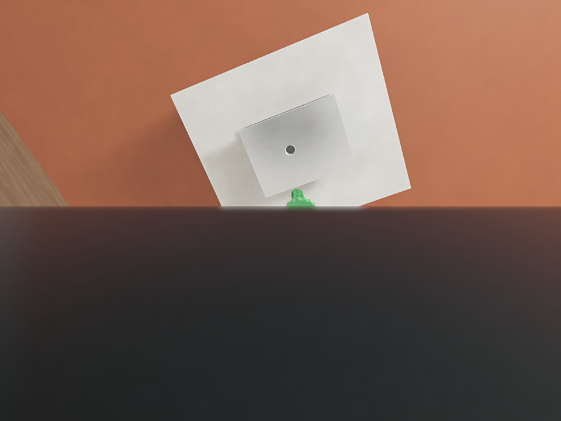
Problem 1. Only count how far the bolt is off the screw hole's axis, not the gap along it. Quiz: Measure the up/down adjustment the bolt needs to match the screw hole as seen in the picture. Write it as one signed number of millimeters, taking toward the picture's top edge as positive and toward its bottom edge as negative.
+4.8 mm
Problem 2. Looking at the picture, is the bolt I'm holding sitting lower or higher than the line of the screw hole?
lower
